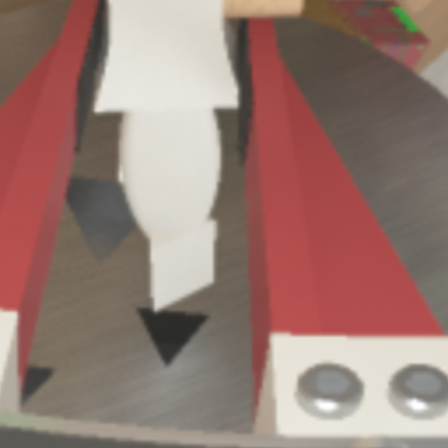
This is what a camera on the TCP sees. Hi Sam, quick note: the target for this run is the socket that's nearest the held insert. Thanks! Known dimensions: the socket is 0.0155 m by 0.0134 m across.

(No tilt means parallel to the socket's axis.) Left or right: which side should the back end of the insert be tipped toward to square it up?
Right
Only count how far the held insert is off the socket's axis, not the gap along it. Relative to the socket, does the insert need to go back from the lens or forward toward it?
Forward toward the lens, 4 mm.
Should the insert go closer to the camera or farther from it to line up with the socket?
Closer
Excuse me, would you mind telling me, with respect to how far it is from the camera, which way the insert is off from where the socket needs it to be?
Too far from the camera
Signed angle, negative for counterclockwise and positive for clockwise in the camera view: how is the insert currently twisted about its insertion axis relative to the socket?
23°
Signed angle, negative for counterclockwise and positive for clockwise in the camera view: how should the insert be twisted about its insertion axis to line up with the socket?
-23°
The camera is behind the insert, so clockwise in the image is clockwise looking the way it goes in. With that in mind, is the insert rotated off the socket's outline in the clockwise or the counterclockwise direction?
It's rotated off in the clockwise direction.
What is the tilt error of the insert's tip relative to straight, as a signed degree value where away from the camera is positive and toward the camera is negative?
-8°
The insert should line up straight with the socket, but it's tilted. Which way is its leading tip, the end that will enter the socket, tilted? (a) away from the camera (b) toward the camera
b
